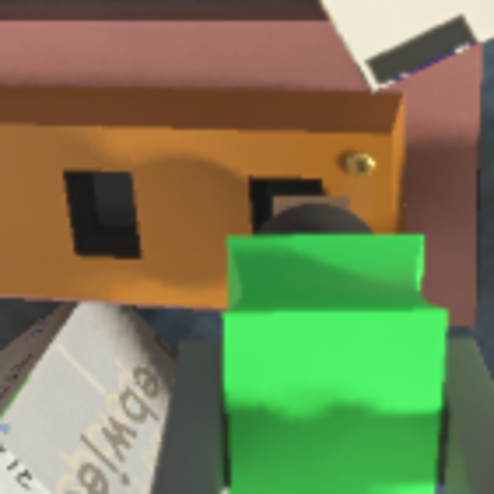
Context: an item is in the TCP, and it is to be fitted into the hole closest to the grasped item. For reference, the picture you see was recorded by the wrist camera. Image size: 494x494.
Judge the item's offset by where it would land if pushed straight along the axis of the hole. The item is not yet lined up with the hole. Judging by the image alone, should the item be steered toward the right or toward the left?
Toward the left
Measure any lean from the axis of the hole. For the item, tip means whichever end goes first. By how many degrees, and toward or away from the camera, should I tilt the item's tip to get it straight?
4.6 degrees, toward the camera.
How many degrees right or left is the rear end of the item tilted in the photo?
12.3° right.
